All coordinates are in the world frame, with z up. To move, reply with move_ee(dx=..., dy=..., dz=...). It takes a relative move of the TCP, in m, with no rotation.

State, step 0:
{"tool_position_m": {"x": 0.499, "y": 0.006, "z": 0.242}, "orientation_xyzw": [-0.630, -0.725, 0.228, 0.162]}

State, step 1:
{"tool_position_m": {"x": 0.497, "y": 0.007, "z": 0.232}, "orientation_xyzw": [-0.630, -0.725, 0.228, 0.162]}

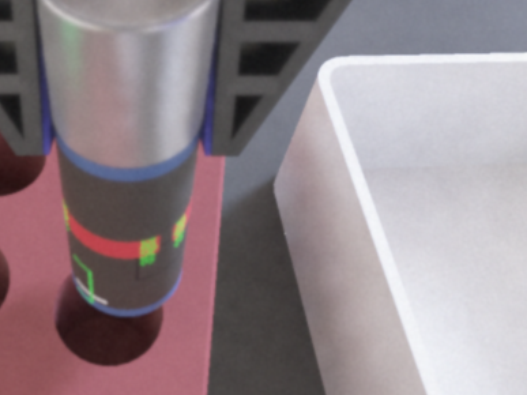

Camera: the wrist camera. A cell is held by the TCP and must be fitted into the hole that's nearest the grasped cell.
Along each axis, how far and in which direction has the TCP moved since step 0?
{"x": -0.002, "y": 0.001, "z": -0.010}
